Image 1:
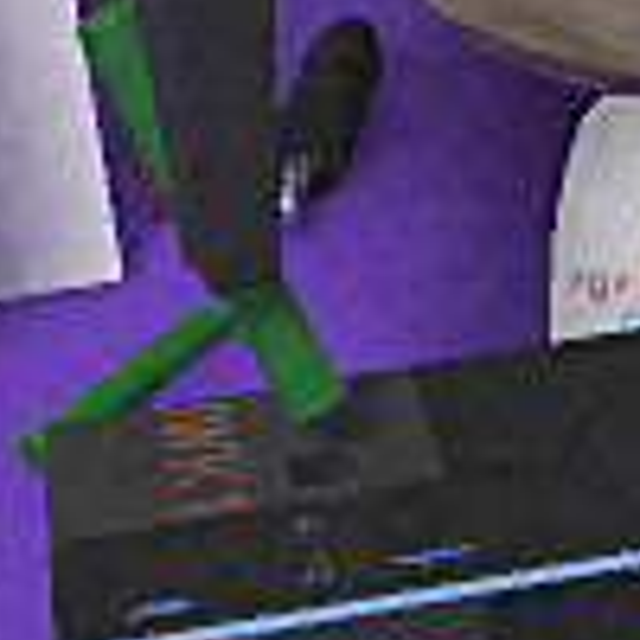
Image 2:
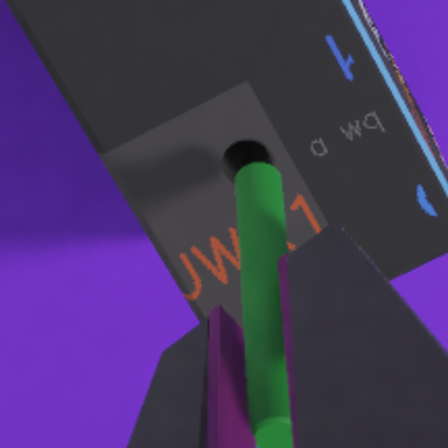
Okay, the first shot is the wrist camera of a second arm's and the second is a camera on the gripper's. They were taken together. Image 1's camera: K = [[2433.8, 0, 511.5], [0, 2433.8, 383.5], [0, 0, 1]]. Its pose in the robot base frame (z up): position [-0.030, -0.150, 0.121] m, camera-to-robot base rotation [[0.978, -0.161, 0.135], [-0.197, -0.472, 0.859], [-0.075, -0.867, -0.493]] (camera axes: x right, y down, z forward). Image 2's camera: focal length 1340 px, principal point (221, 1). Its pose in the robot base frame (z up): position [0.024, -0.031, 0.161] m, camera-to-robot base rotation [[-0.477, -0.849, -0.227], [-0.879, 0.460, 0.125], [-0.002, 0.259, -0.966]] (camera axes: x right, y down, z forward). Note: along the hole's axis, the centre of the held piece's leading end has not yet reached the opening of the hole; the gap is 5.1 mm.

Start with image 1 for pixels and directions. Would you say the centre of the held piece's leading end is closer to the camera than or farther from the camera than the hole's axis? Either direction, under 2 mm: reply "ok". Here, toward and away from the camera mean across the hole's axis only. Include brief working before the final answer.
Image 1: tip at (318, 407), hole at (322, 464)
Image 2: tip at (258, 177), hole at (246, 164)
Let g be the gap along the axis, d the offset away from image 1's camera, and s the offset to the right in image 1
s ≈ 0.2 mm
In image 1 it looks 3.7 mm out along the axis: 0.86 g + 0.51 d = 3.7
In image 2 it looks 1.0 mm across the axis (right is positive): -0.93 d - 0.38 s = 1.0
Solving: g = 5.0 mm, d = -1.2 mm
Final answer: ok

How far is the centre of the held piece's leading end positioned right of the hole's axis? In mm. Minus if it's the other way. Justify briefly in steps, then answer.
Tip at (318, 407), hole at (322, 464)
Gap along the axis ≈ 5.1 mm
Pushed straight in, it lands at (326, 473)
Its miss has a component of 3.7 px right
Scale that way ≈ 14.94 px/mm
Offset = 3.7 / 14.94 = 0.2 mm
Final answer: 0.2

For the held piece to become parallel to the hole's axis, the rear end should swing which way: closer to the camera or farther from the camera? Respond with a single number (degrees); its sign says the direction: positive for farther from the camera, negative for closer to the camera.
-7

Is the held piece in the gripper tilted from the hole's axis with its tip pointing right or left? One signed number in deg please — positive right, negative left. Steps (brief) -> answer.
Tip at (318, 407)
20 mm back along its center line: (177, 145)
If it were straight, that would be at (281, 129)
The difference has a component of 106.1 px left
At about 16.14 px/mm, that's 106.1 / 16.14 = 6.6 mm
Its rear end leans asin(6.6 / 20) = 19° that way, so its tip points right
Final answer: 19
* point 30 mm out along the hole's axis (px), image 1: (266, 48)
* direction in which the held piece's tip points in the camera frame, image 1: [0.41, 0.83, 0.39]
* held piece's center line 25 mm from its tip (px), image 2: (274, 390)
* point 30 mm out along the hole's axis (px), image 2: (252, 310)
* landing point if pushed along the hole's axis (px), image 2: (256, 157)

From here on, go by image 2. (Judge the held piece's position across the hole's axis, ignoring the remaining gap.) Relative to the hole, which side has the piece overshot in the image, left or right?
Right

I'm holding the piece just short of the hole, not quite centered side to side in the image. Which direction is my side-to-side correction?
Leftward.
